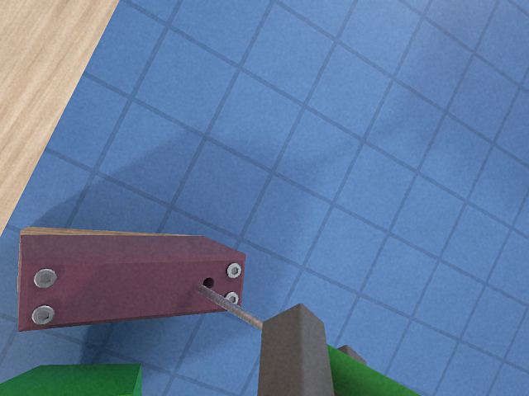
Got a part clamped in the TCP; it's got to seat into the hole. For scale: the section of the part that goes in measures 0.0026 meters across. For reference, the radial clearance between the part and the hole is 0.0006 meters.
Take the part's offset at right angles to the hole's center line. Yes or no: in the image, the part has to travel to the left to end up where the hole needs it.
No
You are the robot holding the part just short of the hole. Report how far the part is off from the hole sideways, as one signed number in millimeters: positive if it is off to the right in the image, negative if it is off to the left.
-5.0 mm
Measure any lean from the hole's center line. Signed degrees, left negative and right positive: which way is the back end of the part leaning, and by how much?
+8.8°
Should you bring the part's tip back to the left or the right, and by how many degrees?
The right, 8.8°
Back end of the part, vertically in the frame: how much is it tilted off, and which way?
3.9°, down
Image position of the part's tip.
(194, 285)
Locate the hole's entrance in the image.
(208, 283)
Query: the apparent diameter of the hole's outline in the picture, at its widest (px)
12 px
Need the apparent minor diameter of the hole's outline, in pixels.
10 px
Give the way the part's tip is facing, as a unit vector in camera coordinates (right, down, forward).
[-0.64, -0.16, 0.75]
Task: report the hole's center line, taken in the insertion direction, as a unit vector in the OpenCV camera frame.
[-0.51, -0.11, 0.85]
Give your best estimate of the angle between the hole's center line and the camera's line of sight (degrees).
28.6°
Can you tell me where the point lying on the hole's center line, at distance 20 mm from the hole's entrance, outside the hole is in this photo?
(237, 302)
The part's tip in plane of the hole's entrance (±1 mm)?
Yes
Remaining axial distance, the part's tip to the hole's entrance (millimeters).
0.2 mm
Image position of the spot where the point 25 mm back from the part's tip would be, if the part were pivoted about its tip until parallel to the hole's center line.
(229, 310)
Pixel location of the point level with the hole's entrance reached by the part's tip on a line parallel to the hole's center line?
(194, 284)
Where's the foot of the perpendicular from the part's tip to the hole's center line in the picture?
(208, 283)
